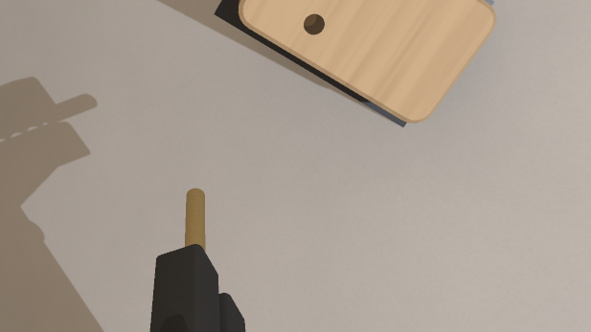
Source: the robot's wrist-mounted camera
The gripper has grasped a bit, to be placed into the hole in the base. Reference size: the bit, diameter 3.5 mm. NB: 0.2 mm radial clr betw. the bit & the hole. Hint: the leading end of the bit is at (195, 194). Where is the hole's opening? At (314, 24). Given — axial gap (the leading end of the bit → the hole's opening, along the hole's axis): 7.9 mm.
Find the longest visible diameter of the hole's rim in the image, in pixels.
21
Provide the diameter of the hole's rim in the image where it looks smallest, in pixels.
20
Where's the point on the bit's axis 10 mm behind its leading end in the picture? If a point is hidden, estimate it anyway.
(195, 229)
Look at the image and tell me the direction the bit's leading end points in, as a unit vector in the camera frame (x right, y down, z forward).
[0.00, -0.52, 0.86]
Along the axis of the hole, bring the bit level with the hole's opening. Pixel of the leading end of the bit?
(198, 179)
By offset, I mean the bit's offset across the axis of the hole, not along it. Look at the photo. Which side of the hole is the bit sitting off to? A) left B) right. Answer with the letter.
A
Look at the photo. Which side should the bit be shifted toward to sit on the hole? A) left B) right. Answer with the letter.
B
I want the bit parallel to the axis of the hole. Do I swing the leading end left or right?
right
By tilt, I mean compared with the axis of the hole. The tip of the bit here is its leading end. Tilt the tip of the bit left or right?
Right
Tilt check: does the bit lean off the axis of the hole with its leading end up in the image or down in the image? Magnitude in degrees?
15.7 degrees up
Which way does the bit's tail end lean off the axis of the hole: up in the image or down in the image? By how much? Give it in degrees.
15.7 degrees down
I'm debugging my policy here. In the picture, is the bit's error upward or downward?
Downward
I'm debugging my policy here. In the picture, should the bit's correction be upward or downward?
Upward
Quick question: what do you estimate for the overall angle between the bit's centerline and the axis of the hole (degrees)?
16.2
